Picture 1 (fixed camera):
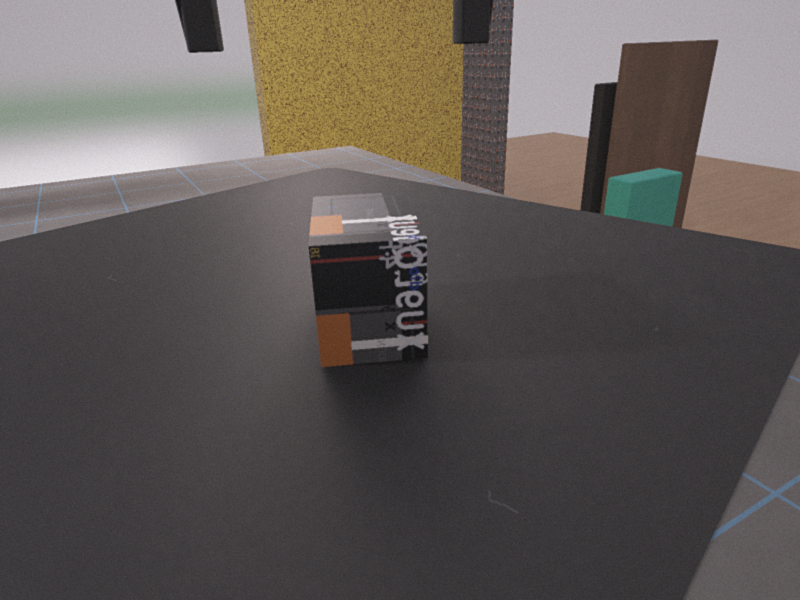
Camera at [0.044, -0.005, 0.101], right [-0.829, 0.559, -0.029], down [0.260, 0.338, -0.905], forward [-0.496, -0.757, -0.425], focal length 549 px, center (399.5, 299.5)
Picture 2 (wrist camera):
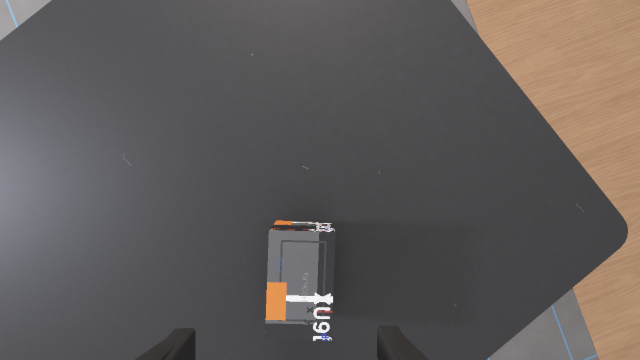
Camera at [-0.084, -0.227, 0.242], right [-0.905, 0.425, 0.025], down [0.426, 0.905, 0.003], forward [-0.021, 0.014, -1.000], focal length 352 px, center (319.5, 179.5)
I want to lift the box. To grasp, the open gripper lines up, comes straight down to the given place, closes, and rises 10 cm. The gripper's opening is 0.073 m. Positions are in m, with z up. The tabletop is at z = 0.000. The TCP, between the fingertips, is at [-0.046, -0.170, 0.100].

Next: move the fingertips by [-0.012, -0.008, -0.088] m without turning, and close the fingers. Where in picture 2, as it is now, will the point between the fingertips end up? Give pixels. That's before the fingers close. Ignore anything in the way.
[307, 261]

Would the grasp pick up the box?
Yes
